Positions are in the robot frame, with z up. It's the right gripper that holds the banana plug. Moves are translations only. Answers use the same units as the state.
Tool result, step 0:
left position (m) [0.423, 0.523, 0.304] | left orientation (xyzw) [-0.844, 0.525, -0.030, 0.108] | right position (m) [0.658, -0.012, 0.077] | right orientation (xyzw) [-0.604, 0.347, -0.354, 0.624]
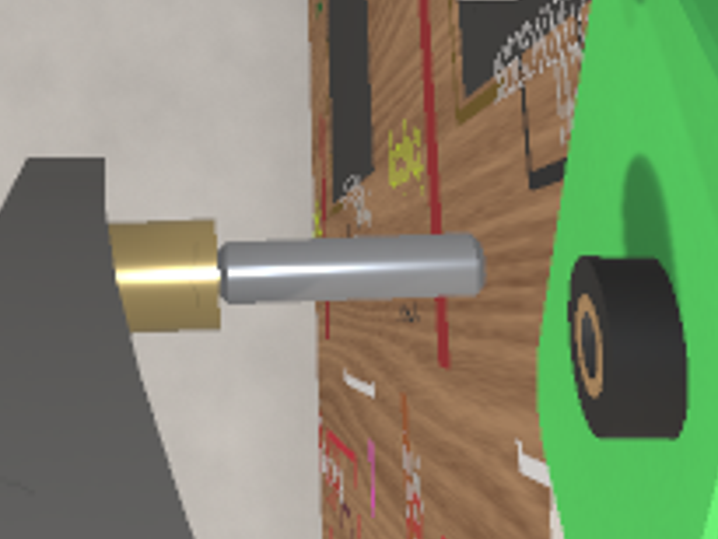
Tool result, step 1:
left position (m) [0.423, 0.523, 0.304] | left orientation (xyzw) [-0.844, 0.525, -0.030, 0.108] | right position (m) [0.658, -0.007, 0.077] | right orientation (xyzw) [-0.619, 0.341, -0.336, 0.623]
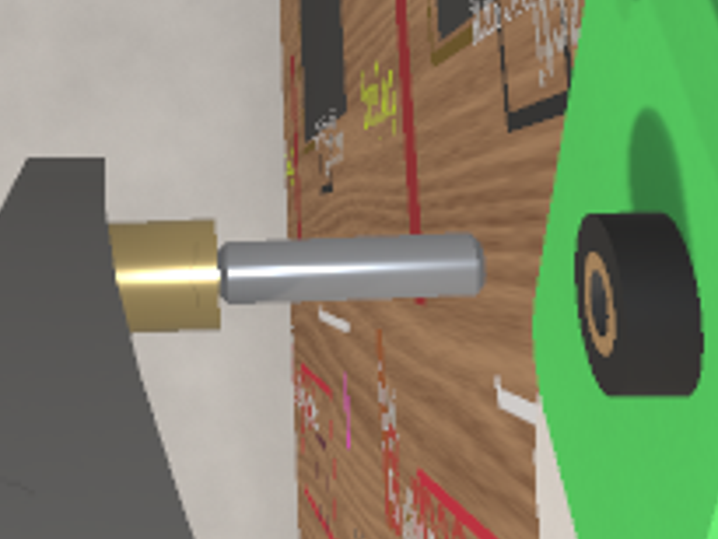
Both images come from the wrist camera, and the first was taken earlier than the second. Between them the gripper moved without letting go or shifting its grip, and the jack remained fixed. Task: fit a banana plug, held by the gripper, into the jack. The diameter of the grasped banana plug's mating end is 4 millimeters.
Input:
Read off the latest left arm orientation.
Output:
[-0.844, 0.525, -0.030, 0.108]
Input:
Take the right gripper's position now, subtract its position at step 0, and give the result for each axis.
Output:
[0.000, 0.005, 0.000]
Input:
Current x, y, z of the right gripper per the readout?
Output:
[0.658, -0.007, 0.077]
